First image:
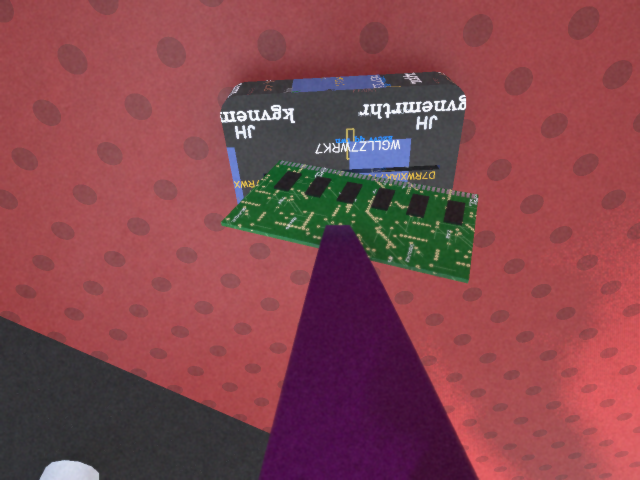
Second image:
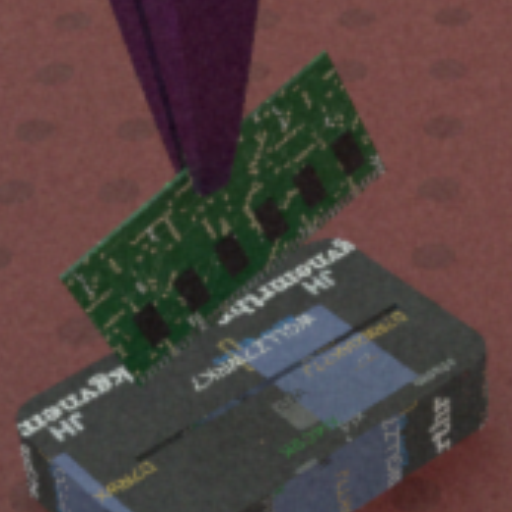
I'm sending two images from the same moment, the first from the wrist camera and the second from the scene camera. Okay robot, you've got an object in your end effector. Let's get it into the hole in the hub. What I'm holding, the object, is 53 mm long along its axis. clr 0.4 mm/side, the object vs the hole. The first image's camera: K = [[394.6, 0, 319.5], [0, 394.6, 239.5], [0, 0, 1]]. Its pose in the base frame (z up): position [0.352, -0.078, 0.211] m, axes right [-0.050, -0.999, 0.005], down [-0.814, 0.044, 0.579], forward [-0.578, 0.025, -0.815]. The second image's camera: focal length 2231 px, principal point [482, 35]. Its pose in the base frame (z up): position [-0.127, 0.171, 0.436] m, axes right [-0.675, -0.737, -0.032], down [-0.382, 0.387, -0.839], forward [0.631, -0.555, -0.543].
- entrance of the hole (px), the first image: [351, 171]
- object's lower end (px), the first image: [372, 177]
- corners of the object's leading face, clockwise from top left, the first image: [284, 160], [473, 193], [472, 196], [284, 163]
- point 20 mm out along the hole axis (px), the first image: [353, 189]
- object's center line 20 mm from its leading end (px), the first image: [359, 200]
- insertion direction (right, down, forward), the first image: [0.00, -0.58, 0.82]
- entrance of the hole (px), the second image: [272, 379]
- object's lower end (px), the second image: [264, 275]
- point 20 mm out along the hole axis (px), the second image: [266, 323]
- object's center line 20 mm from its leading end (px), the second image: [239, 234]
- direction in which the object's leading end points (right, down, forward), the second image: [0.26, 0.63, 0.73]
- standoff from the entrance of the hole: 27 mm
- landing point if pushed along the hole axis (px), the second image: [273, 350]
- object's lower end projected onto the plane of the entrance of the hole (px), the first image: [366, 153]
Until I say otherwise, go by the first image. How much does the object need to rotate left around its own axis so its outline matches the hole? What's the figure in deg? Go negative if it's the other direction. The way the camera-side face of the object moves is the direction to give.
3
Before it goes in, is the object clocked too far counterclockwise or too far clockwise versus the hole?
clockwise
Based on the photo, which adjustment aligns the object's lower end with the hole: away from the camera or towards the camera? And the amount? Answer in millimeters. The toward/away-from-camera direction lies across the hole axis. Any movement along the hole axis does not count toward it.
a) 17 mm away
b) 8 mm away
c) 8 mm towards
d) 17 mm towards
b
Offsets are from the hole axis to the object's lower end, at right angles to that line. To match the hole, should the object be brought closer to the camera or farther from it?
Farther
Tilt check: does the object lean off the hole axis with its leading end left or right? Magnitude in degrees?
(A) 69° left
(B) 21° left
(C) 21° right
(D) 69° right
C
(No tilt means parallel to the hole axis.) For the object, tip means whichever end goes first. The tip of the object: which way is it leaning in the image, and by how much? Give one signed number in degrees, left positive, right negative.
-21°
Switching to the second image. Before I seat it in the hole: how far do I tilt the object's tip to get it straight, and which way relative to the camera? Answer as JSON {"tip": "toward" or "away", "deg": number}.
{"tip": "toward", "deg": 14}
